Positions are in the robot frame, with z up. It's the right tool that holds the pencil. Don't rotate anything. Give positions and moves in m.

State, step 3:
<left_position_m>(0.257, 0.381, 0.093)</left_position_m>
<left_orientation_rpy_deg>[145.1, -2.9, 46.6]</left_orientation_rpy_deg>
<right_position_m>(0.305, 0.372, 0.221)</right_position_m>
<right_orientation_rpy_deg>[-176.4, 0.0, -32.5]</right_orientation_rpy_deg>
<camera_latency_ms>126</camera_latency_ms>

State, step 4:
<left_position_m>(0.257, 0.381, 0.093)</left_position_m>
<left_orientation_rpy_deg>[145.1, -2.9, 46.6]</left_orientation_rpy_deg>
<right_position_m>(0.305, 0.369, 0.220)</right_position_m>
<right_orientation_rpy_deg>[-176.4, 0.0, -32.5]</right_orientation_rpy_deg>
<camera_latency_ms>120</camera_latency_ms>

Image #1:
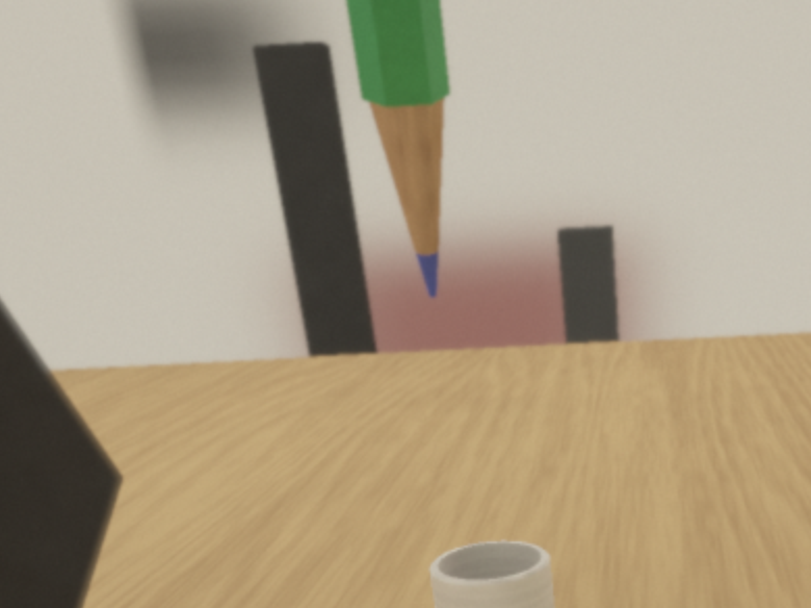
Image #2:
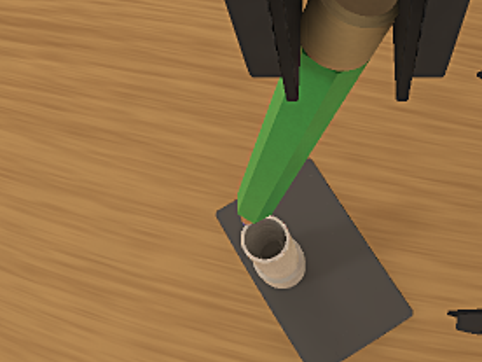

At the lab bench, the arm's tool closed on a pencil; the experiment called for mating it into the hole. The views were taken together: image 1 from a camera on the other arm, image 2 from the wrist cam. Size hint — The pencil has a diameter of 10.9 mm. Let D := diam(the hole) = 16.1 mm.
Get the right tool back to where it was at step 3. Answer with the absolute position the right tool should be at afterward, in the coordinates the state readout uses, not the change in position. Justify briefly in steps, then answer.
Now at (0.305, 0.369, 0.220)
Move by (0.000, 0.003, 0.001)
x: 0.305 + 0.000 = 0.305
y: 0.369 + 0.003 = 0.372
z: 0.220 + 0.001 = 0.221
=> (0.305, 0.372, 0.221)

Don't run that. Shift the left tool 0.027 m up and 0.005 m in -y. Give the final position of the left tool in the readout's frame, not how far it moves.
(0.257, 0.376, 0.120)
